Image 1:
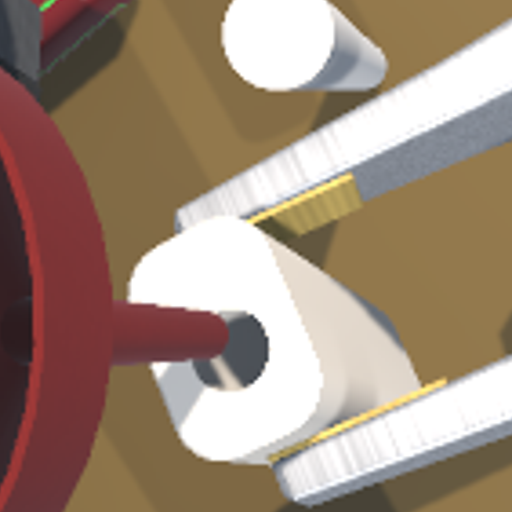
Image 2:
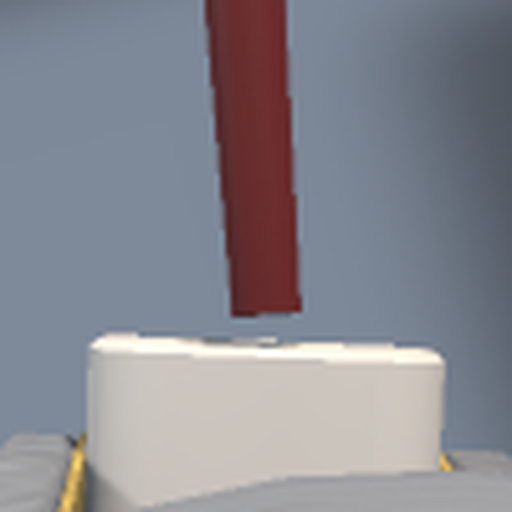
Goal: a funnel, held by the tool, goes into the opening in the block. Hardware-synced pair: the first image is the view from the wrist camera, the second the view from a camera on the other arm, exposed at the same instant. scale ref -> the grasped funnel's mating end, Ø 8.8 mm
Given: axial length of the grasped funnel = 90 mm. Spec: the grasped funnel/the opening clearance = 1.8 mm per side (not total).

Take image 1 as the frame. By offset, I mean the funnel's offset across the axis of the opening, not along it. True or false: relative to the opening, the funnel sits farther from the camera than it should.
True
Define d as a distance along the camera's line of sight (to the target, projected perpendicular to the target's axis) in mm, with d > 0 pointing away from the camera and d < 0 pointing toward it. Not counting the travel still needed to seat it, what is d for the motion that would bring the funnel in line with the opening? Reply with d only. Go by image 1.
-3.1
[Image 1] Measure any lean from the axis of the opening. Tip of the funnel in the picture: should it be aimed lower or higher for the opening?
lower
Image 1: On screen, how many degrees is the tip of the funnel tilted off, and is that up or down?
7°, up
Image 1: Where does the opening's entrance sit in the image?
[229, 350]
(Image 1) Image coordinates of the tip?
[205, 335]
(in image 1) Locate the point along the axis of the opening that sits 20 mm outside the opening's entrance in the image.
[174, 331]
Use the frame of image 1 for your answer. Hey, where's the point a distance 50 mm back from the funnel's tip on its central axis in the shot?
[27, 331]
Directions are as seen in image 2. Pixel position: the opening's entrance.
[238, 343]
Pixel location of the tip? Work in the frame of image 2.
[266, 314]
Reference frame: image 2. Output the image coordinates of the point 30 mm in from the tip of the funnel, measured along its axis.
[245, 13]
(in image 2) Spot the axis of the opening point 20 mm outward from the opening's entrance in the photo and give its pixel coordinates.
[246, 140]
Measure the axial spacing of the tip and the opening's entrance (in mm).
3.0 mm
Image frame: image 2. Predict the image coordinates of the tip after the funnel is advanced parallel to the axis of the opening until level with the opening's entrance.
[265, 344]
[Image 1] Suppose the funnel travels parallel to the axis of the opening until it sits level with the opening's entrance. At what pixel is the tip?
[213, 338]
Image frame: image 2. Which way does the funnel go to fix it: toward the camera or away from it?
Toward the camera, 1.7 mm.
